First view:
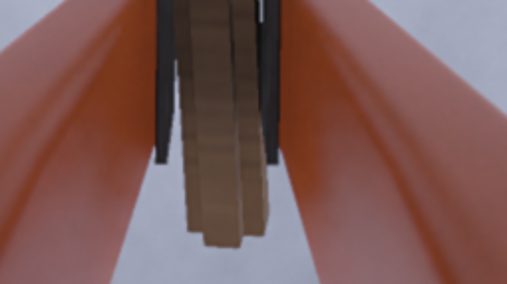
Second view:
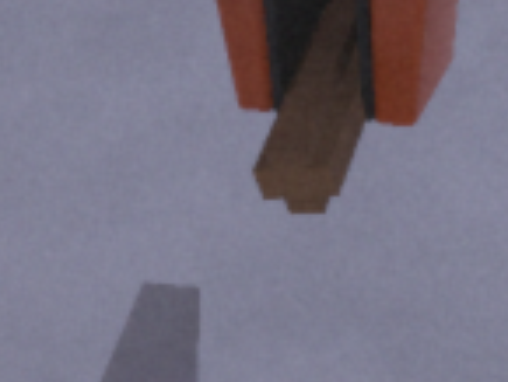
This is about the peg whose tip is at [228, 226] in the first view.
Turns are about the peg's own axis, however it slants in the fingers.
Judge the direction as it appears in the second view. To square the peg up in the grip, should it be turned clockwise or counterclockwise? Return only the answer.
Clockwise
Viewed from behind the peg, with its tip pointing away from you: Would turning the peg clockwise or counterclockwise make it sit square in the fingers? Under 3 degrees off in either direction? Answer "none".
Counterclockwise
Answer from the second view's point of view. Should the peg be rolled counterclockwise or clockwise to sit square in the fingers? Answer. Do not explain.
Clockwise
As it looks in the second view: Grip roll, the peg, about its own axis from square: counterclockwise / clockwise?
Counterclockwise
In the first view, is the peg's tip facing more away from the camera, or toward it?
Away
